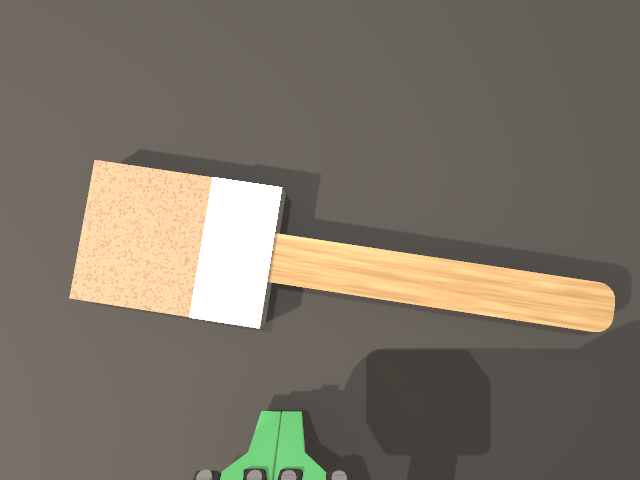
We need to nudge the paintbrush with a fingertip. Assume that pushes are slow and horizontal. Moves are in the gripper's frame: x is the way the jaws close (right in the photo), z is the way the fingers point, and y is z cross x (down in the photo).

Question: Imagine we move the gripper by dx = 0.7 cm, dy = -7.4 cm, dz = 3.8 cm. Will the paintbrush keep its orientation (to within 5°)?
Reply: No.

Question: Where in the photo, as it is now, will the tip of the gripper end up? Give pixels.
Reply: [300, 207]

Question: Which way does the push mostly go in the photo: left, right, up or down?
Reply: up

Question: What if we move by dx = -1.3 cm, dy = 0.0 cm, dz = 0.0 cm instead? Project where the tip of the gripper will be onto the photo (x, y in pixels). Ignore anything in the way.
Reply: [248, 427]

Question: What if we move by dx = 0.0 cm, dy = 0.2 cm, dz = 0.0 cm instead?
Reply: [282, 430]

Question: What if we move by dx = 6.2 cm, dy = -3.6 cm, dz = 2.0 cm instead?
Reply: [445, 317]

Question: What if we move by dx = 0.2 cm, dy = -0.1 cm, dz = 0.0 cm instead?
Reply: [287, 425]
